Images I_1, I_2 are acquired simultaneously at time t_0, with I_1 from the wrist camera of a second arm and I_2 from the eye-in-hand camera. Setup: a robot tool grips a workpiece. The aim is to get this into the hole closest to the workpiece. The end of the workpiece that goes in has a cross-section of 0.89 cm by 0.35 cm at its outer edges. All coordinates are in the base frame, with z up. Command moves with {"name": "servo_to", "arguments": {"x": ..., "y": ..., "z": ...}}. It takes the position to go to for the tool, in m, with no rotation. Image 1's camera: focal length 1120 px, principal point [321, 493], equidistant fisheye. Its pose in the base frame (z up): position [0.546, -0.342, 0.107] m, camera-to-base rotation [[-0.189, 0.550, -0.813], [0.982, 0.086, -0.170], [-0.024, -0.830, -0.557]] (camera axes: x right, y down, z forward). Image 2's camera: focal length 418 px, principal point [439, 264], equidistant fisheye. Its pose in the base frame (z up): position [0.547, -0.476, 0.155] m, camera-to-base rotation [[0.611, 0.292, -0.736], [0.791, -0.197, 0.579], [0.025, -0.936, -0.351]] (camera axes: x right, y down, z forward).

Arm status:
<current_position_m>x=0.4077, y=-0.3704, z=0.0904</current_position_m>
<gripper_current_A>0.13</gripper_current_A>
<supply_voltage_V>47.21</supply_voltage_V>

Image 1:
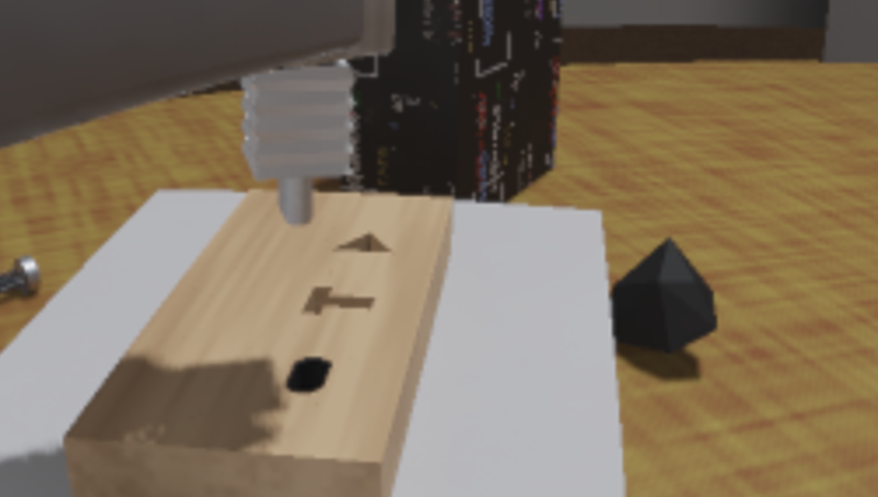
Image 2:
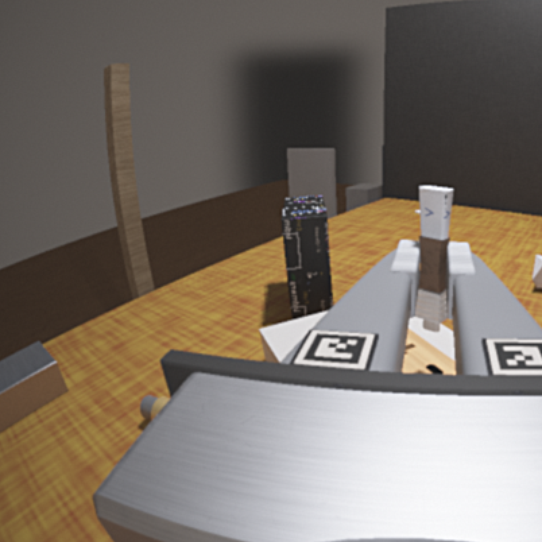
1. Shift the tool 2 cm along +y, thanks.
{"name": "servo_to", "arguments": {"x": 0.4077, "y": -0.3504, "z": 0.0904}}

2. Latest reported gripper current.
0.13 A
